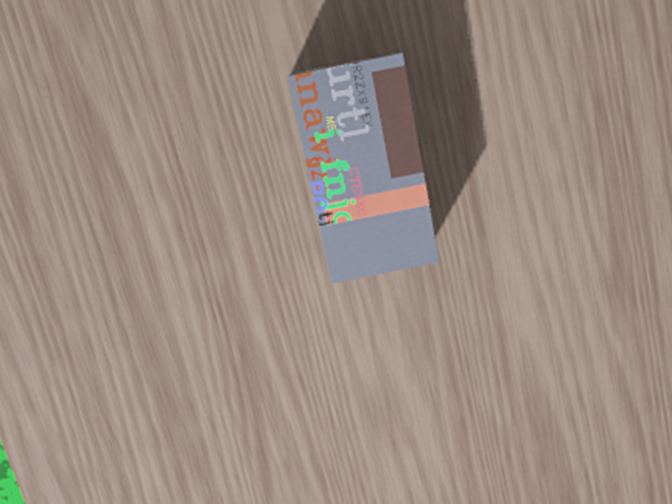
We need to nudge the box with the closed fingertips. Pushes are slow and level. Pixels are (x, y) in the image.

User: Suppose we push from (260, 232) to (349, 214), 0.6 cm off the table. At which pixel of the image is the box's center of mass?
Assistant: (364, 167)

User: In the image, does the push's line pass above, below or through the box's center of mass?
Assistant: Below it

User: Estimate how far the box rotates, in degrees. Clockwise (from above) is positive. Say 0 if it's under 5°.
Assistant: -24
